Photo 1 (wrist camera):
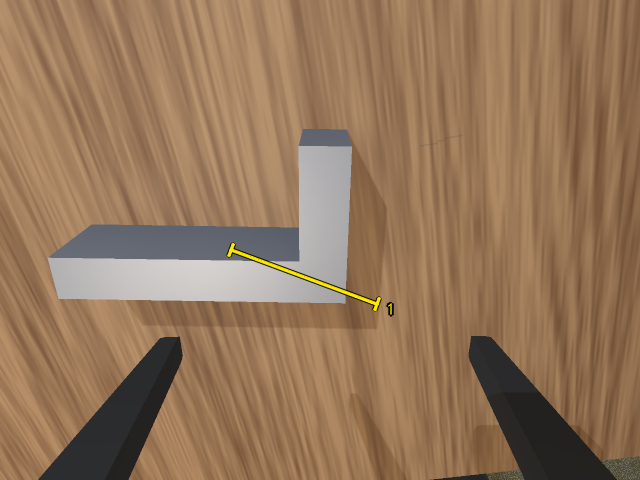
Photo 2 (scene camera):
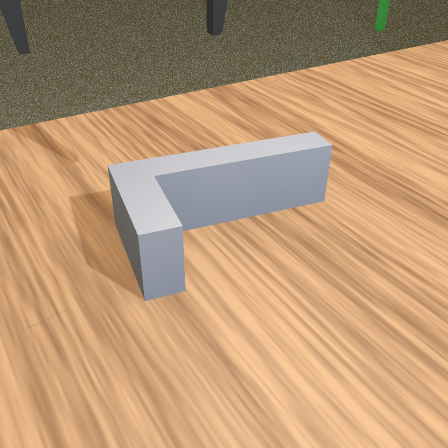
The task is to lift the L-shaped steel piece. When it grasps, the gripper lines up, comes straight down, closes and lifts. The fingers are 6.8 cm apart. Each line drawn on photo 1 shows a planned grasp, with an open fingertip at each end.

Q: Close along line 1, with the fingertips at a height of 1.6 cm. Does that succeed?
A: No
